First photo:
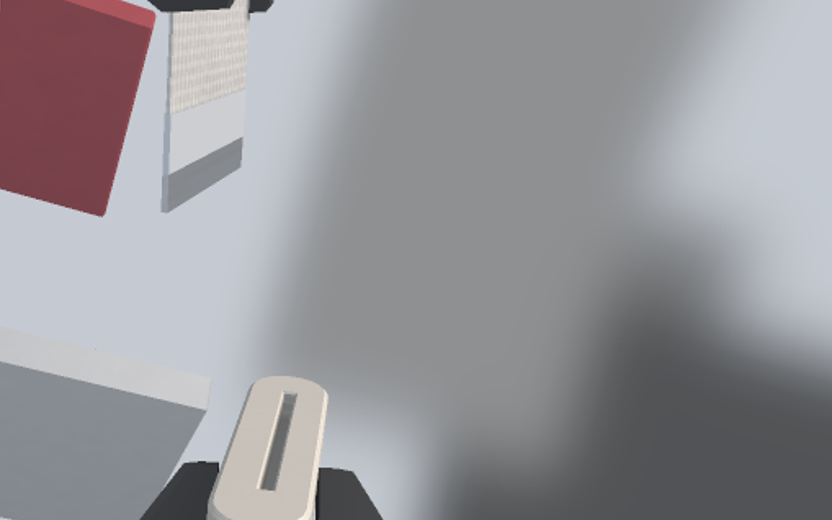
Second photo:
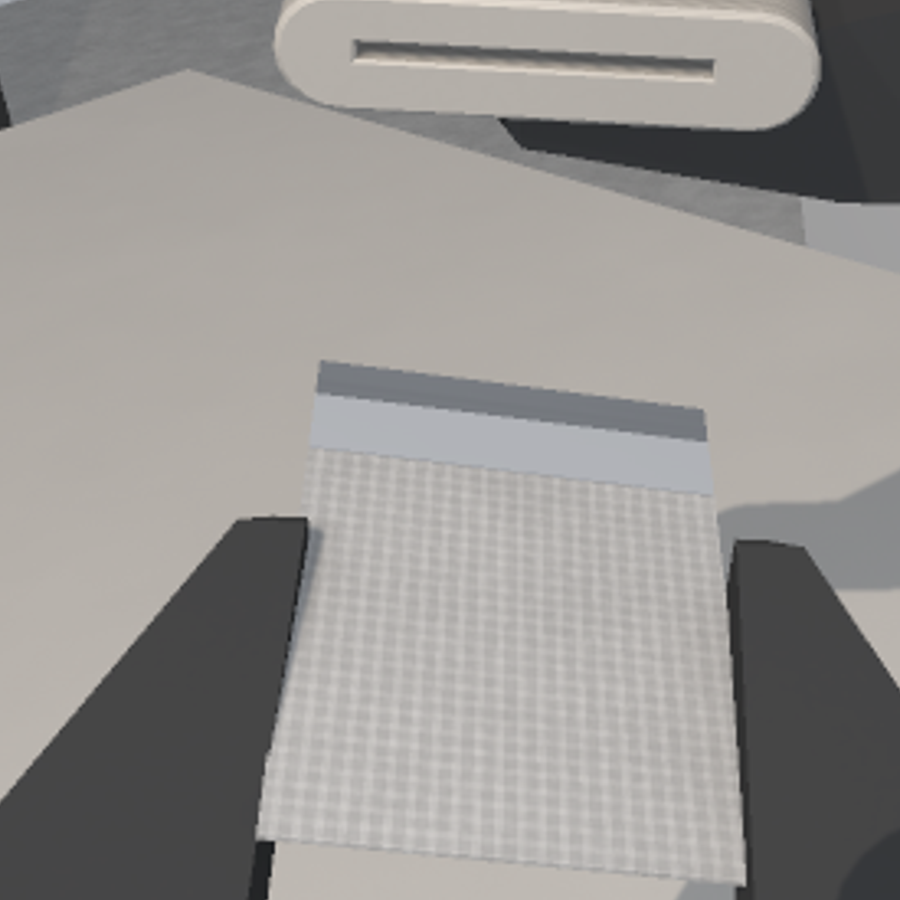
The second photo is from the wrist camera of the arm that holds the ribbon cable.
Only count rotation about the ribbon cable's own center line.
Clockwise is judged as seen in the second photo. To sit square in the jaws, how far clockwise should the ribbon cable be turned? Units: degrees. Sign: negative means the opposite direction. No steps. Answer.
-7
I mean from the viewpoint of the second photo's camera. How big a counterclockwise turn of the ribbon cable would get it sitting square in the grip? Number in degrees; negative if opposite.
7
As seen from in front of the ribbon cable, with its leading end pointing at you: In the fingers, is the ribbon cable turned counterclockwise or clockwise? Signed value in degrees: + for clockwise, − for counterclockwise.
-7
